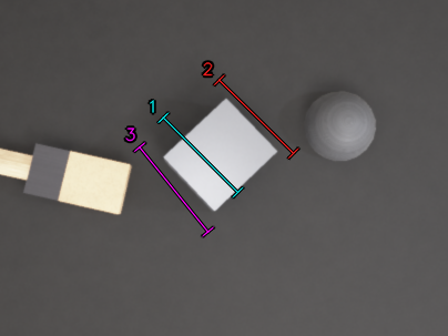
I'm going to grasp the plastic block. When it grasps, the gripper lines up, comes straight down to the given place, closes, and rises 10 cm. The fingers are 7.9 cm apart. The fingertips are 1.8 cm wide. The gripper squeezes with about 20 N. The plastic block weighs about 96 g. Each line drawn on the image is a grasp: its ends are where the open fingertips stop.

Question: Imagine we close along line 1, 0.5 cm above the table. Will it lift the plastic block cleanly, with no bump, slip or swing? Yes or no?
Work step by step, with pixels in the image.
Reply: Open fingertips: [163, 117] and [237, 192]
Way in: clear.
The fingers overlap it by 3.0 cm from their tips.
Width at the pads: 5.1 cm
Once gripped, the pads press on it head-on.
Weight: about 96 g
Center of mass: [219, 156], 0.8 cm horizontally from the middle of where it's gripped
The pads can hold that.
Answer: Yes
